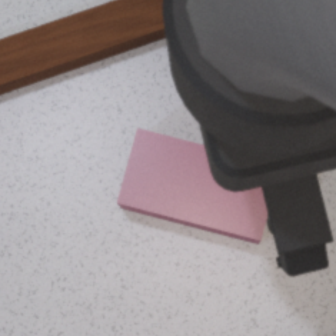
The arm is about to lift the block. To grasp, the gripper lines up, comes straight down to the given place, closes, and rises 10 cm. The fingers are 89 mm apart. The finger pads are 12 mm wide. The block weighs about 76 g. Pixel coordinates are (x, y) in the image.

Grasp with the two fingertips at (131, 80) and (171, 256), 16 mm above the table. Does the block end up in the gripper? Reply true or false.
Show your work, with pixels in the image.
Way in: clear.
The fingers overlap it by 16 mm from their tips.
Width at the pads: 46 mm
Once gripped, the pads press on it about 15° from head-on.
Weight: about 76 g
Center of mass: (198, 187), 24 mm horizontally from the middle of where it's gripped
The pads can hold that.
Answer: true
